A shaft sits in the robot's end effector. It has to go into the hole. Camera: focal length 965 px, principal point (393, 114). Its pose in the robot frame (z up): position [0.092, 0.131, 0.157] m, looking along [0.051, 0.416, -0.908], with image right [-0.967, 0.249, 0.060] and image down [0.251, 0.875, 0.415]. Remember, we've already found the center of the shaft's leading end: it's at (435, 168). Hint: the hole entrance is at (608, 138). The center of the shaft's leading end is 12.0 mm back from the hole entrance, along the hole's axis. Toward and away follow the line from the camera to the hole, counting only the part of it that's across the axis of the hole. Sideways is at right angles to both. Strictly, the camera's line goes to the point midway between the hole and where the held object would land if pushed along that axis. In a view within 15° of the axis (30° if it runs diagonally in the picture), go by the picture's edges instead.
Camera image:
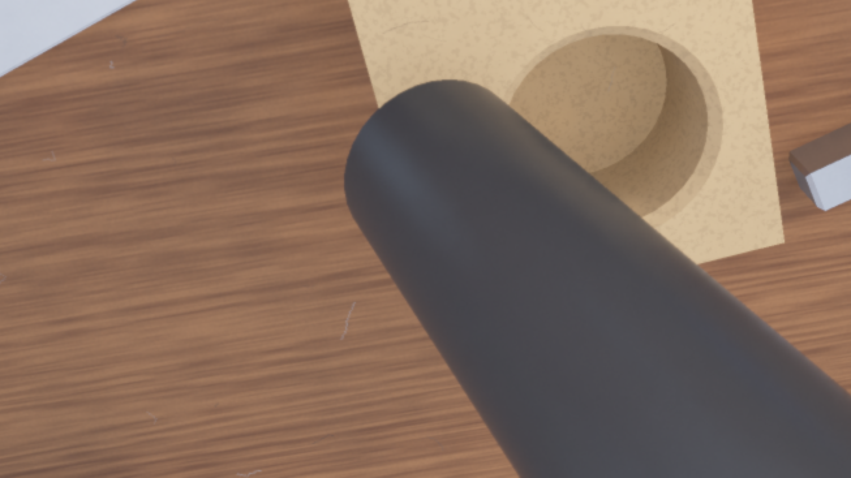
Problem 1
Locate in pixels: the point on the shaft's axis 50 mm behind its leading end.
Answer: (593, 349)
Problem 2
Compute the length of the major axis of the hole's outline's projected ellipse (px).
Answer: 212 px
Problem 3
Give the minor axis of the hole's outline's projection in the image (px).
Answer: 189 px
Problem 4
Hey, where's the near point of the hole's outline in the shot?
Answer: (571, 47)
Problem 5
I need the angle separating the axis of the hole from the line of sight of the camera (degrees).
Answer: 26°
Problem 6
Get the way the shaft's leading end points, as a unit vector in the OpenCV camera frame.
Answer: [-0.34, -0.38, 0.86]
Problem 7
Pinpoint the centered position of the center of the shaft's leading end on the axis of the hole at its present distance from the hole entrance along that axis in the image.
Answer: (626, 164)
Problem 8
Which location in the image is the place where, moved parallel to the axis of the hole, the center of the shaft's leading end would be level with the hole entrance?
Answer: (429, 141)
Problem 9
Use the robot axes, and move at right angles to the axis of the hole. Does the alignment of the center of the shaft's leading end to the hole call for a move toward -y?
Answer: No
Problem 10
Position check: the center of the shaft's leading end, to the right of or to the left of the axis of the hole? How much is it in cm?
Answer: Left, 2.9 cm
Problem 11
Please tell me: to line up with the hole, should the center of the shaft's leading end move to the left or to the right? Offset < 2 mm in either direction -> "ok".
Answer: Right
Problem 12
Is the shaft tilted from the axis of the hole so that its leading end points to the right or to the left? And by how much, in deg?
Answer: Left, 14°
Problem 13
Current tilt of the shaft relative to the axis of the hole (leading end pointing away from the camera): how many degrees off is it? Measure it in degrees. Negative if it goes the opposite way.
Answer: -11
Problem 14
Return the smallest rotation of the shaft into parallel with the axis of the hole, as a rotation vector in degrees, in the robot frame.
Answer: [8, 16, 1]
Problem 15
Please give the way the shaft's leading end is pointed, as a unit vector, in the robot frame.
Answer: [0.28, -0.06, -0.96]
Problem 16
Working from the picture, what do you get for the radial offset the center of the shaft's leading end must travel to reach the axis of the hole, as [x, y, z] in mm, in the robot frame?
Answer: [-30.6, 7.8, 0.7]
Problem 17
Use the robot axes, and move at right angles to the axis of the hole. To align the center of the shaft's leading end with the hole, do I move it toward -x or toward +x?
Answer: -x
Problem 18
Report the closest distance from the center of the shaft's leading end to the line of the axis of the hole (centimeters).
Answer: 3.2 cm
